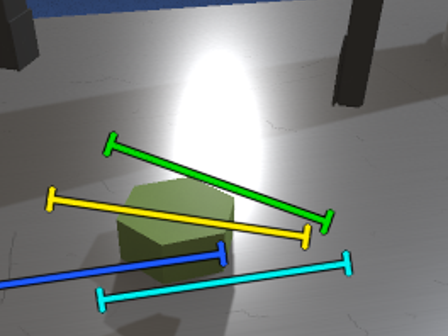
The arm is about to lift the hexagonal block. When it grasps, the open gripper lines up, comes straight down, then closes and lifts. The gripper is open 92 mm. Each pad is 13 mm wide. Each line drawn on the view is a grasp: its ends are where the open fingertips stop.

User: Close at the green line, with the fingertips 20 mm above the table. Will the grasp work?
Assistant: No.
